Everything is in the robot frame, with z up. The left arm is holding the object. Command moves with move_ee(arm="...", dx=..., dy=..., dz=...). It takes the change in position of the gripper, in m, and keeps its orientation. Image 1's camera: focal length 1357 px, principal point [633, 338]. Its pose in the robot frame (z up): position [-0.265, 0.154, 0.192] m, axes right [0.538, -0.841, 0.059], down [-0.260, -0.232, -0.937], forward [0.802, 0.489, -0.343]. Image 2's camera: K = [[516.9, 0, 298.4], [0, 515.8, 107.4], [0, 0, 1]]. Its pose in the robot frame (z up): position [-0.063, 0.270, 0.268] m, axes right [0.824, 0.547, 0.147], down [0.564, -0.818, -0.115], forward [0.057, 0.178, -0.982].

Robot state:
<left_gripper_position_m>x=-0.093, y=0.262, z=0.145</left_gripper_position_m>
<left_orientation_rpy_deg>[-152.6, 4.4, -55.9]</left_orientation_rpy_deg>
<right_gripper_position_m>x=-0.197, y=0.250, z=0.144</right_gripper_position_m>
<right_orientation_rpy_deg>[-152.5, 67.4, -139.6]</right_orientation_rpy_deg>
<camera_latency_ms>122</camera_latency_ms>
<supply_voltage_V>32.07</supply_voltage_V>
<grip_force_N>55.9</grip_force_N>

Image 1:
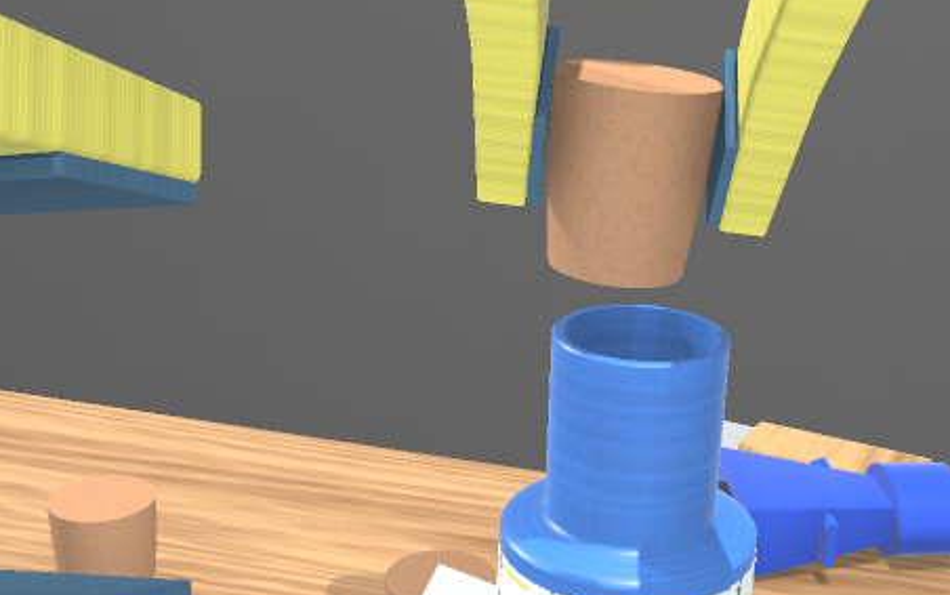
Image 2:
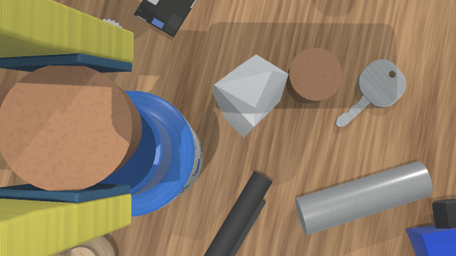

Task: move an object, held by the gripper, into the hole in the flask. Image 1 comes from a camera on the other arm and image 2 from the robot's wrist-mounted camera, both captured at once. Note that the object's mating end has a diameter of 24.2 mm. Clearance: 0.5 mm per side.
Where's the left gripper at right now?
x=-0.093, y=0.262, z=0.145
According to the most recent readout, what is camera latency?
122 ms
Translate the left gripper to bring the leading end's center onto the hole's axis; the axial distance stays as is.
move_ee(arm="left", dx=0.003, dy=-0.004, dz=0.000)
